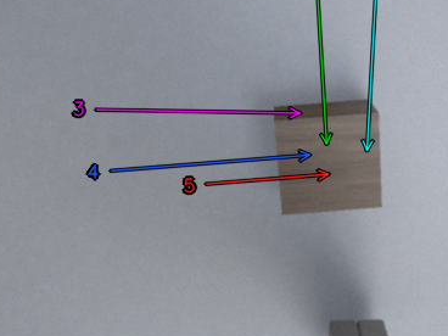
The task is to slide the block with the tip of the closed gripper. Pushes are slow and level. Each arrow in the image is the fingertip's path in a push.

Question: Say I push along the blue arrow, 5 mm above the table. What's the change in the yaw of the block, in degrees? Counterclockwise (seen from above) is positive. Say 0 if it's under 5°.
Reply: 0
